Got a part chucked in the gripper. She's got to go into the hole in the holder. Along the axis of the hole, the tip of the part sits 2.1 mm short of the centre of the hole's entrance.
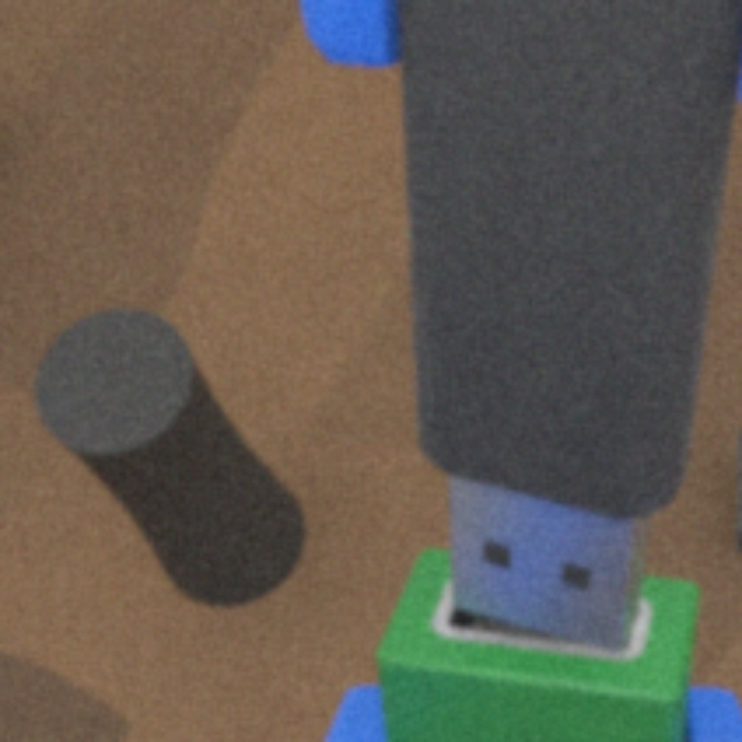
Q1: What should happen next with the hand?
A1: Swing the part's rear end 4 deg to the far side, pivoting on its tip. Twist it 9 deg counterclockwise, as seen from its rear end. Shift the part 2.1 mm to the far side. Then slide it straight in.
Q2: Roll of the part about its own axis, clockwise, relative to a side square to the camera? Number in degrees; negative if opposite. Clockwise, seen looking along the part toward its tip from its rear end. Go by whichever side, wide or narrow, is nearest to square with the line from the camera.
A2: 18
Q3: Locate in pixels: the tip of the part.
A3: [545, 611]
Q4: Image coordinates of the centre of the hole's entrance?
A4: [543, 616]
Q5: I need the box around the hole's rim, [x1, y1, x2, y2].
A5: [445, 583, 638, 652]
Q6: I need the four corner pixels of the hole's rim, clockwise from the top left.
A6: [462, 583], [638, 605], [627, 652], [445, 627]
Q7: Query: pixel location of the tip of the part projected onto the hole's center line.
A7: [543, 591]
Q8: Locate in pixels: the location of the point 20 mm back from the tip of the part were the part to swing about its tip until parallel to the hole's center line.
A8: [547, 329]
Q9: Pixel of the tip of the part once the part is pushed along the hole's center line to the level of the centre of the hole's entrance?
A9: [545, 636]
